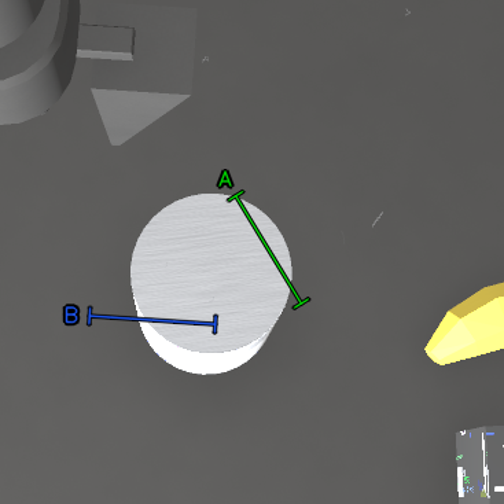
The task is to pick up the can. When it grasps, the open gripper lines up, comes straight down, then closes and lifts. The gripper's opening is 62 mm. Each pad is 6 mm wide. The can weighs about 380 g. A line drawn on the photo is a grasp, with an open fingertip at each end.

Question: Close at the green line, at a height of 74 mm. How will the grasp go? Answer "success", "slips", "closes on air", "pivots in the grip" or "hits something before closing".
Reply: slips
